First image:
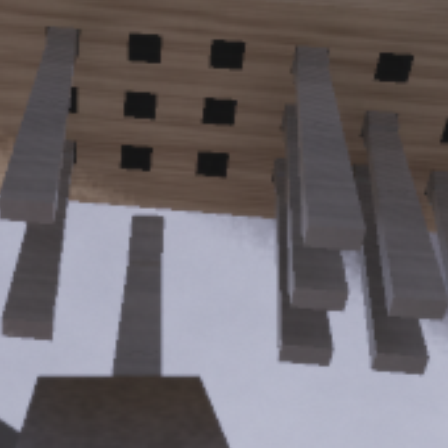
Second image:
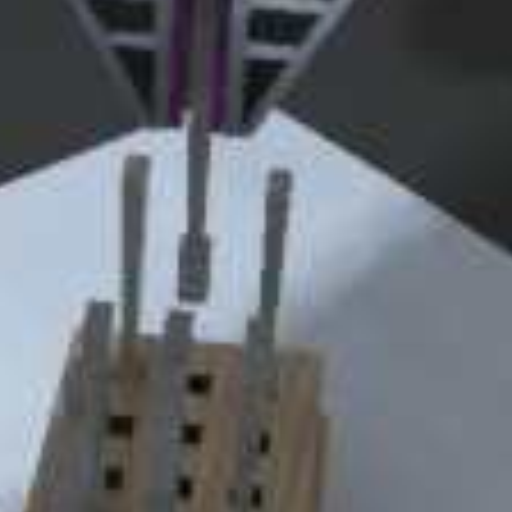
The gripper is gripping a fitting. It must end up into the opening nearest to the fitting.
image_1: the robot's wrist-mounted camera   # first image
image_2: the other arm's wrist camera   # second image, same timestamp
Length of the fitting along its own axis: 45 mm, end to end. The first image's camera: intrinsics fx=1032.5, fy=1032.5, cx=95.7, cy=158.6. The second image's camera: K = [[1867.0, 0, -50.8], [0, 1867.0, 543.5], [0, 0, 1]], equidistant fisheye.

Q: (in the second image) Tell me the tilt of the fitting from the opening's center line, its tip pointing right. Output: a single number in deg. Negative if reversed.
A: 0.6
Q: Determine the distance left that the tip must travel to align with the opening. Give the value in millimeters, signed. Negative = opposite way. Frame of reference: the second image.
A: -0.2
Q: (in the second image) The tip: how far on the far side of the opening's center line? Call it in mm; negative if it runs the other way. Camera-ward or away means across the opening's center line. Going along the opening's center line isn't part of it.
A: -2.6
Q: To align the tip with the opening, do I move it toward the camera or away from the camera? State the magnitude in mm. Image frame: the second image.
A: away, 2.6 mm
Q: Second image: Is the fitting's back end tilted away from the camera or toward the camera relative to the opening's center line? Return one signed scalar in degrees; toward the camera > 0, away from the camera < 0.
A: 0.0
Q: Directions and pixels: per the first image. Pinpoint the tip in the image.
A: [148, 224]
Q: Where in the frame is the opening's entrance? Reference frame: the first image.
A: [140, 105]
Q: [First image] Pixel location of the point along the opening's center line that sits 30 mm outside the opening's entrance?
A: [127, 236]
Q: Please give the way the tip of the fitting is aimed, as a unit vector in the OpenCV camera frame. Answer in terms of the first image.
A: [0.09, -0.62, 0.78]
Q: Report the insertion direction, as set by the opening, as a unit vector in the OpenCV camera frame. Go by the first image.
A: [0.09, -0.61, 0.78]
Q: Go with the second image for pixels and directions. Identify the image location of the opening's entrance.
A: [185, 433]
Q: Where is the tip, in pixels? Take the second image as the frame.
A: [193, 296]
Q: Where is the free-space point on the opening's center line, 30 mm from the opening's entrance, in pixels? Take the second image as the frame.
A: [195, 271]
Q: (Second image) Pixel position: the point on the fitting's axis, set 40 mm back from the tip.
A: [203, 45]
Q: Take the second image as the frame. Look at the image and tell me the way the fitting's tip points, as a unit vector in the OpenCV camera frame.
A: [0.04, 0.72, 0.69]
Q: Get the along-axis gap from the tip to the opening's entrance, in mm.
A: 27.4 mm
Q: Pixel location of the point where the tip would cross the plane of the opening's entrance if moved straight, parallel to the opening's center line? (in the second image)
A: [183, 444]
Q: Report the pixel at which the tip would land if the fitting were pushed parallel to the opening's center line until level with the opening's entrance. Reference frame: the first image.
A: [156, 106]
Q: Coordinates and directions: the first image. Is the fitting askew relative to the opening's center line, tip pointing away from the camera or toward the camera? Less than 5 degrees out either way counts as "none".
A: none
